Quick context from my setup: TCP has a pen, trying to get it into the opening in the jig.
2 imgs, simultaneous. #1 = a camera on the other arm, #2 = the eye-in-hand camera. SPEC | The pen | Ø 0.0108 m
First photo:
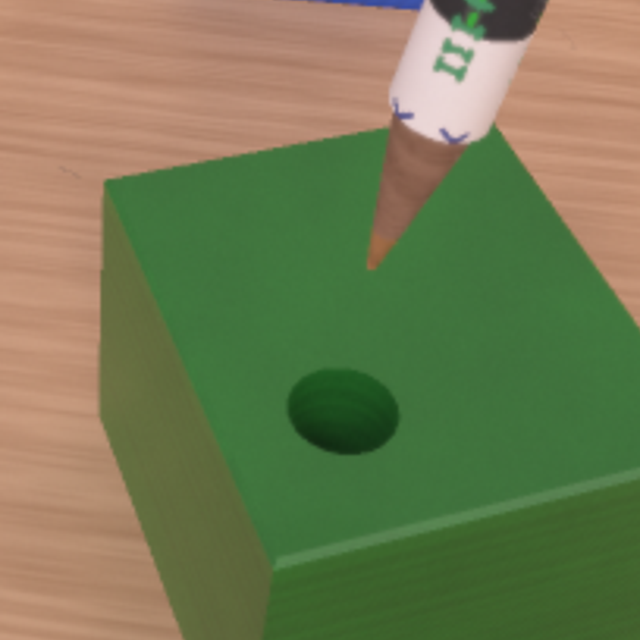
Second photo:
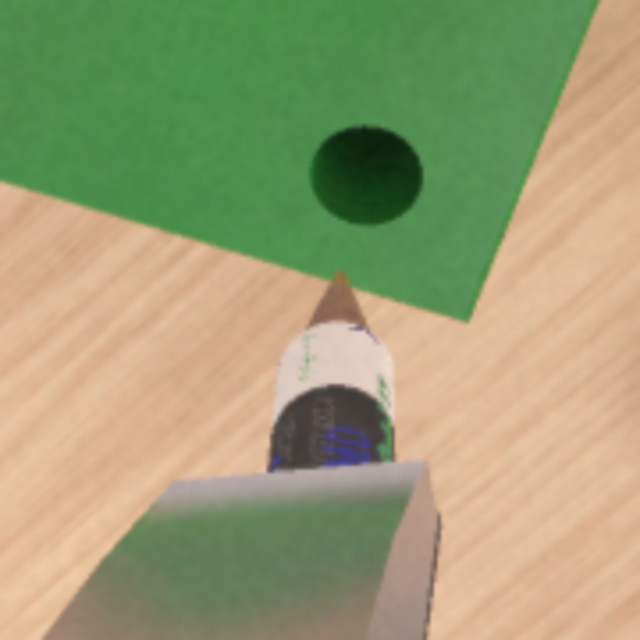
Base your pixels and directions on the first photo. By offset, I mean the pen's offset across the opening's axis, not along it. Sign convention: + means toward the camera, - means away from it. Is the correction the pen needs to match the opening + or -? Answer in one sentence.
The correction is +.
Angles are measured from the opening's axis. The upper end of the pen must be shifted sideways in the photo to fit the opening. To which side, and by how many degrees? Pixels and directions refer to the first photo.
Left, 9°
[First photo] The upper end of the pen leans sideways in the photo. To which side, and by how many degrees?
Right, 9°
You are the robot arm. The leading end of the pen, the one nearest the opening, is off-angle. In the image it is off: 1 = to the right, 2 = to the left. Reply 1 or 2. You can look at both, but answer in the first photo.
2
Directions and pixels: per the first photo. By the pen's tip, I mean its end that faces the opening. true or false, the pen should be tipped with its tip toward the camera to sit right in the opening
false
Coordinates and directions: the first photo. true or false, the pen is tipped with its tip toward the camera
true
